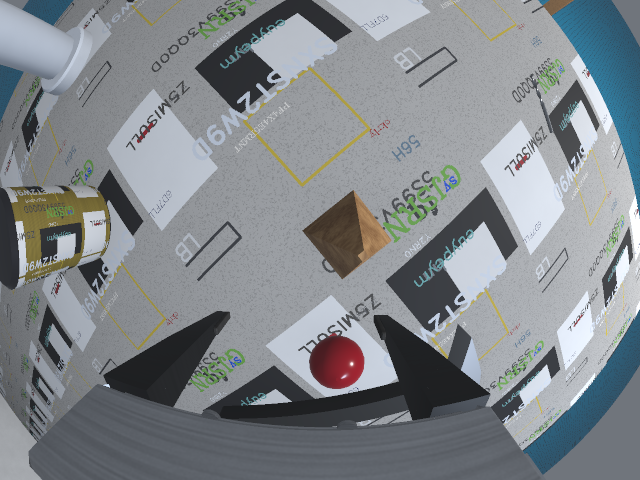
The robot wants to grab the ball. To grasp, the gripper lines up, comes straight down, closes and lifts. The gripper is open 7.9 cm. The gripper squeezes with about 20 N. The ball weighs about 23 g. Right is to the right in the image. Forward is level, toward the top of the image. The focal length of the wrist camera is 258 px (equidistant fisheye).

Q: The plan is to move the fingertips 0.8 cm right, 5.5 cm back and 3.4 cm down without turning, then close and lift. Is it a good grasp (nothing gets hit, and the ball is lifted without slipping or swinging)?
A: Yes

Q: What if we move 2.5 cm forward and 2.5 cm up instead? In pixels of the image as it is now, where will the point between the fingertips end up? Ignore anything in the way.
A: [294, 290]

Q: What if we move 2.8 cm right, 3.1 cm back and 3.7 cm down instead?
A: [344, 333]

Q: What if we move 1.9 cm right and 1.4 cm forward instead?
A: [336, 294]

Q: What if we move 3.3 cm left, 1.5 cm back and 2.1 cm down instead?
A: [252, 321]

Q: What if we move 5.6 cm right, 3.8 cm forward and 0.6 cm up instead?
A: [411, 251]

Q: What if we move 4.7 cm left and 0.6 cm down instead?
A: [222, 309]

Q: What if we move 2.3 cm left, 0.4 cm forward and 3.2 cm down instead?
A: [269, 290]

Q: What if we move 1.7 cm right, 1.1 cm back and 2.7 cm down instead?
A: [330, 315]
